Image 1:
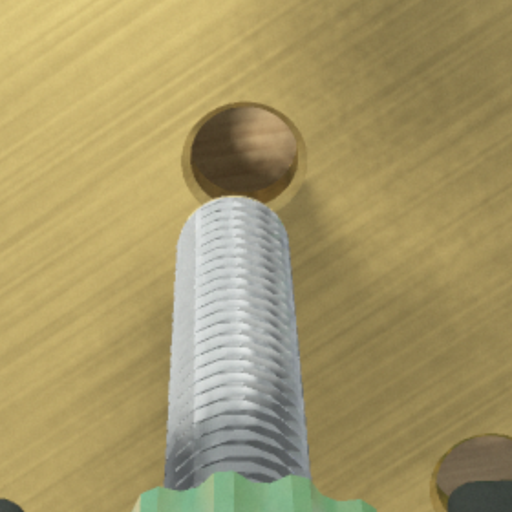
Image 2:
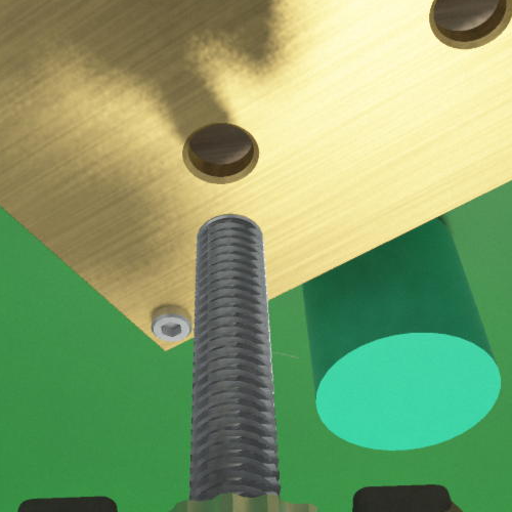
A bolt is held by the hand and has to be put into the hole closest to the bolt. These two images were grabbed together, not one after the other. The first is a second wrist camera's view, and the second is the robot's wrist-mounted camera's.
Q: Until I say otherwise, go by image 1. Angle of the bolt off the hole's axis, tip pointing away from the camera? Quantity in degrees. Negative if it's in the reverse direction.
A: -0.7
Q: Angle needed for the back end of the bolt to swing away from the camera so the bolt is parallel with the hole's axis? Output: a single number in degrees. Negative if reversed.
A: -0.7
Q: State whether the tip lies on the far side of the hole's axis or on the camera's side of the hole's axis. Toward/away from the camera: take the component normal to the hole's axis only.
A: Camera's side
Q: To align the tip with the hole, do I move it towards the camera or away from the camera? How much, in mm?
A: 1 mm away
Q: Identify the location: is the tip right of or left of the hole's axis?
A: Left
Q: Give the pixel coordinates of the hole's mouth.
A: (244, 161)
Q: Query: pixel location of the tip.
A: (233, 244)
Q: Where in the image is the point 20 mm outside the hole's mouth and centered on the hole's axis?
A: (248, 287)
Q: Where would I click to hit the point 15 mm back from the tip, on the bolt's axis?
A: (235, 367)
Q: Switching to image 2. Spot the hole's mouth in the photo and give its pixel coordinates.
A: (220, 154)
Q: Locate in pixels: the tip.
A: (230, 237)
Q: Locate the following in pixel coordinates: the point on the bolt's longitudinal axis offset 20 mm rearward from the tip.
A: (232, 377)
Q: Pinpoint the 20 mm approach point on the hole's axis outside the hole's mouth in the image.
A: (221, 261)
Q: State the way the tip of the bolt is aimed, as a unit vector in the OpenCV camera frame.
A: [-0.04, -0.56, 0.83]
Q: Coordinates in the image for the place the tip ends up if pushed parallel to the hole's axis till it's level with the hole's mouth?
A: (228, 158)
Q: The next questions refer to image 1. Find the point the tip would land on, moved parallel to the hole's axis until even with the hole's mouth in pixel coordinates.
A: (232, 153)
